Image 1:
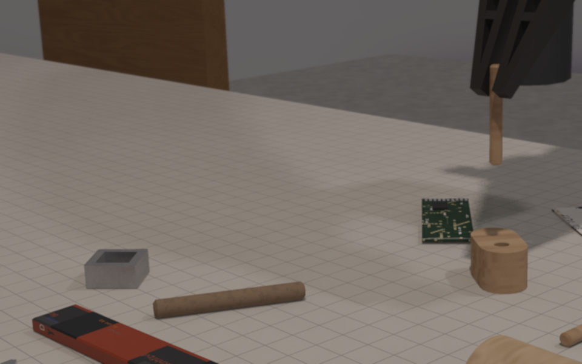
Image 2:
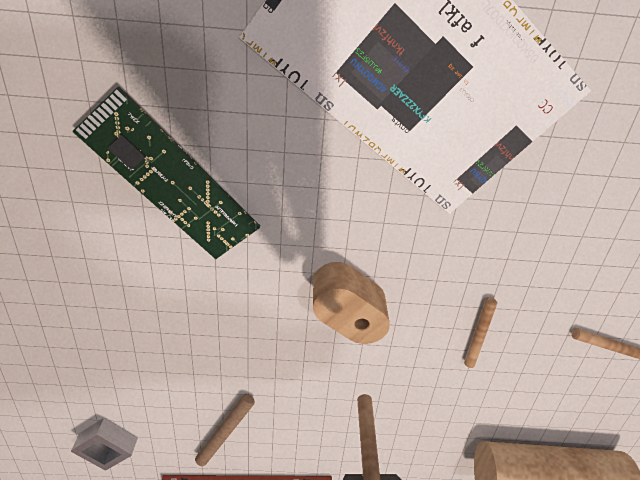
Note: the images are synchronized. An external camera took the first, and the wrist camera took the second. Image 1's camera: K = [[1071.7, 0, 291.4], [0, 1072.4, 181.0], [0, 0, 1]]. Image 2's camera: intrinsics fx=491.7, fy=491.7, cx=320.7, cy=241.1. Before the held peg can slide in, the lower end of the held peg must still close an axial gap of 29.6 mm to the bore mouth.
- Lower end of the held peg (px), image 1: (495, 164)
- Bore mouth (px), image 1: (501, 244)
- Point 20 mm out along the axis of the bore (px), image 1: (502, 189)
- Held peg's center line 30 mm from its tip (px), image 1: (496, 79)
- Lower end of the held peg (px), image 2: (364, 397)
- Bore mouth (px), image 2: (361, 324)
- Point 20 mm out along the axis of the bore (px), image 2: (366, 368)
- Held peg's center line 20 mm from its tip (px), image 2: (369, 457)
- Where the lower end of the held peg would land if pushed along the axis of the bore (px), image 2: (358, 329)
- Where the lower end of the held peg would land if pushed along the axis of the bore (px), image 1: (495, 244)
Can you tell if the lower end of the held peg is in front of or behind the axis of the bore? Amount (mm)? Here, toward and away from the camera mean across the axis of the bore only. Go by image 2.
Behind, 2.0 mm
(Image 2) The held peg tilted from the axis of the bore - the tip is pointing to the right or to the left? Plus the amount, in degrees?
0°
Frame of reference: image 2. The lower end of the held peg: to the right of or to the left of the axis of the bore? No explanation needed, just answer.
Left
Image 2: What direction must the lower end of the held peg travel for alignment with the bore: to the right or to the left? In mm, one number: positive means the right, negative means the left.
1.4
